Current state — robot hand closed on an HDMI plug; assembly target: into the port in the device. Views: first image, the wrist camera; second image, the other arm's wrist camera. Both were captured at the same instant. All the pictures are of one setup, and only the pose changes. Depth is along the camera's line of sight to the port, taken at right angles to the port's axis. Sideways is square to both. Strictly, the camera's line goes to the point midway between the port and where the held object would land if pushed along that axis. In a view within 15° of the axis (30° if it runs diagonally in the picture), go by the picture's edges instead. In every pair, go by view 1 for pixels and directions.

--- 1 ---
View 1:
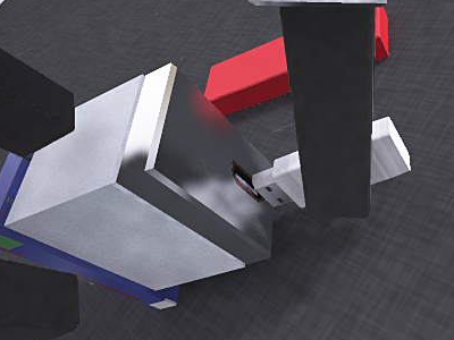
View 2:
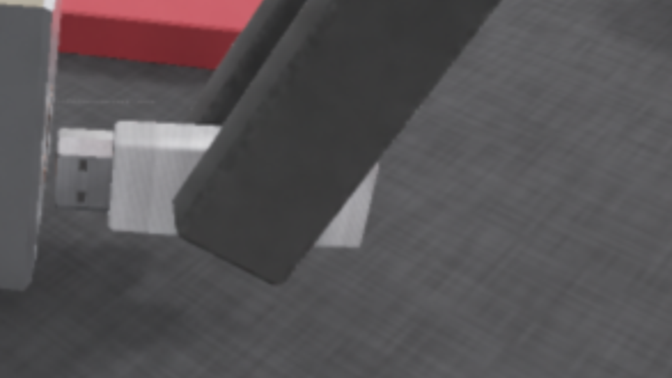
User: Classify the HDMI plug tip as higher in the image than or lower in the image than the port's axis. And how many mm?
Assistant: Lower, 4.4 mm

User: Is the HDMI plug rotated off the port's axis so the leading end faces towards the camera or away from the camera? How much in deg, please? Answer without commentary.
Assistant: Away, 2 degrees

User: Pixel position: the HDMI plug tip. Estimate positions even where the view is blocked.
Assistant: [264, 193]

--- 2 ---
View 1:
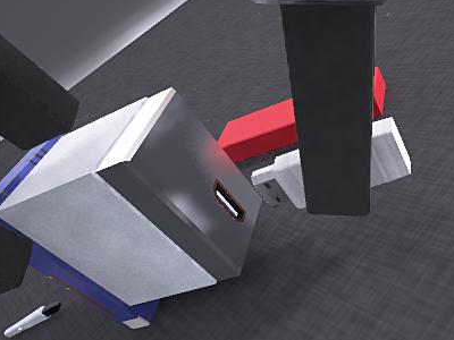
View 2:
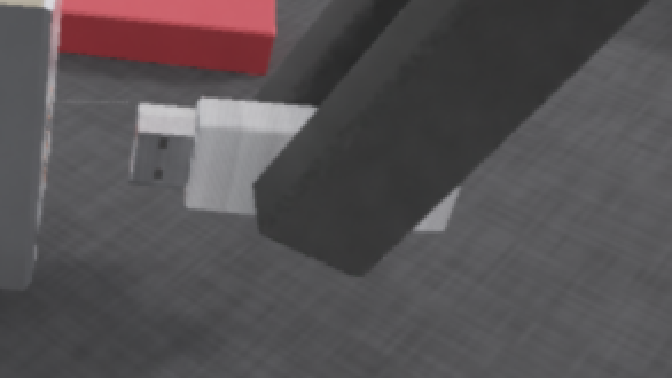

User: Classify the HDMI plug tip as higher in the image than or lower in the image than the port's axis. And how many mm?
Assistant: 0.0 mm

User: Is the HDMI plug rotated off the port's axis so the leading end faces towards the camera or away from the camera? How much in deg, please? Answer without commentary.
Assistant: 0 degrees

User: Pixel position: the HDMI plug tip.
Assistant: [263, 191]

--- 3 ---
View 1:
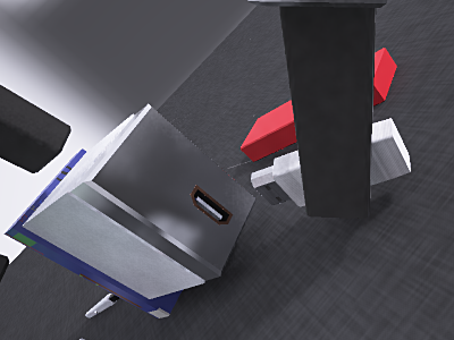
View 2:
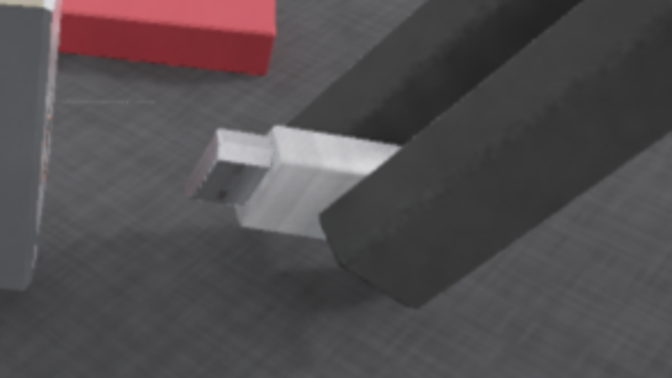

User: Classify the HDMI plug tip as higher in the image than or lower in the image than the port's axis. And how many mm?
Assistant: Lower, 2.4 mm

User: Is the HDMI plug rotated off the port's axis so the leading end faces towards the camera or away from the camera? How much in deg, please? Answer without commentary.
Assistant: Towards, 15 degrees

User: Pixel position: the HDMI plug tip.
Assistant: [263, 191]
